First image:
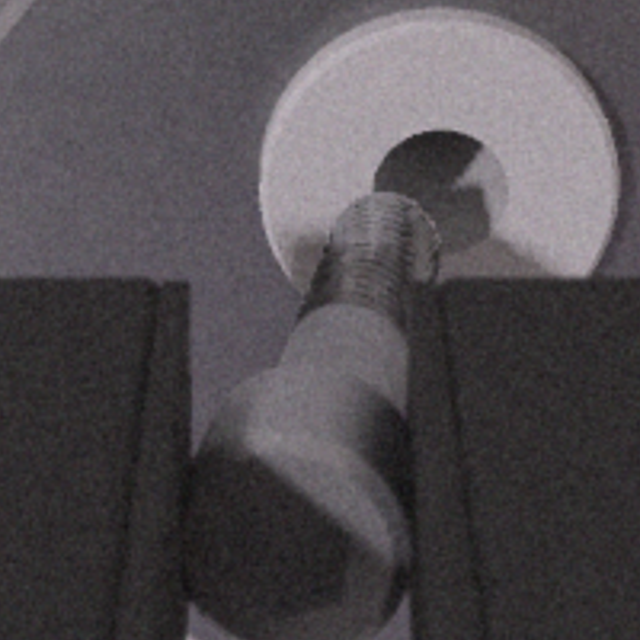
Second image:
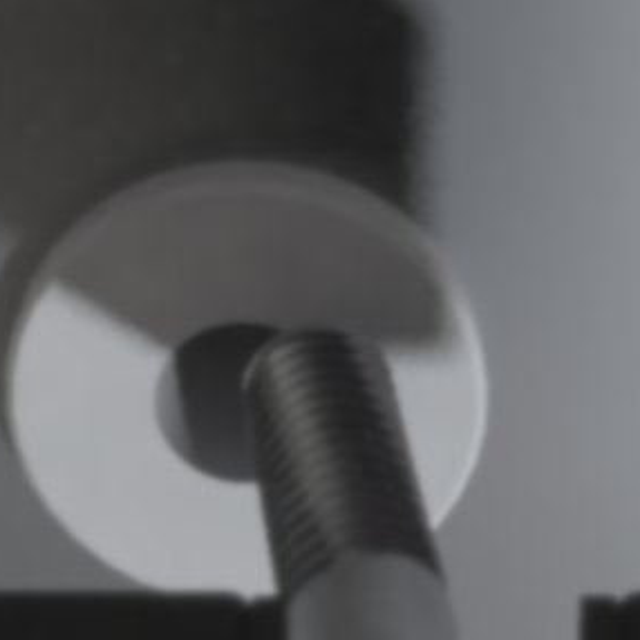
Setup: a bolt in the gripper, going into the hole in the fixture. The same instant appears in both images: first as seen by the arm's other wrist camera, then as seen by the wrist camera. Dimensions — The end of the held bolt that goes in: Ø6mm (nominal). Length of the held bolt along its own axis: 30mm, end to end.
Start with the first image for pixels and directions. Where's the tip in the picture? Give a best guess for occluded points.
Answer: [386, 243]
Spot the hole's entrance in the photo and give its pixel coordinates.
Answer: [440, 193]
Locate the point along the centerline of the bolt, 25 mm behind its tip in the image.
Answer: [306, 491]
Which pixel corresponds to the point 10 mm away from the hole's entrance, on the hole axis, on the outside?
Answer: [455, 289]
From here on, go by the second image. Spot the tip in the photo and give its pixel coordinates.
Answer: [315, 381]
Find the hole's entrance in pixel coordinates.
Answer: [245, 404]
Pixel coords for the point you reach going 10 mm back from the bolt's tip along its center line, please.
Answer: [351, 548]
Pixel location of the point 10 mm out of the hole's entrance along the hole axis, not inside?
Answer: [225, 548]
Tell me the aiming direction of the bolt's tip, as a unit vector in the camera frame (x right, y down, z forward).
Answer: [-0.17, -0.39, 0.90]
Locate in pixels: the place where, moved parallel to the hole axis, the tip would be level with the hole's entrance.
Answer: [317, 358]
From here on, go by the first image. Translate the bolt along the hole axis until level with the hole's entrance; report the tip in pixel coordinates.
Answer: [385, 227]
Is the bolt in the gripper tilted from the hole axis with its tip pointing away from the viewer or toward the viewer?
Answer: Away
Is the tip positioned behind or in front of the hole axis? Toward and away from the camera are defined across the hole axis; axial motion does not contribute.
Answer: Behind
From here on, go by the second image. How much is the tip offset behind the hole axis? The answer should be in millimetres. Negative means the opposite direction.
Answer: -2.4
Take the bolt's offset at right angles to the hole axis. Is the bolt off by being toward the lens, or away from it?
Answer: Toward the lens, 2.4 mm.
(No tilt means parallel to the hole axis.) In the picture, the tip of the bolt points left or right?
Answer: left
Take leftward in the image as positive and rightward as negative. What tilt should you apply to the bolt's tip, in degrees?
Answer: -11°
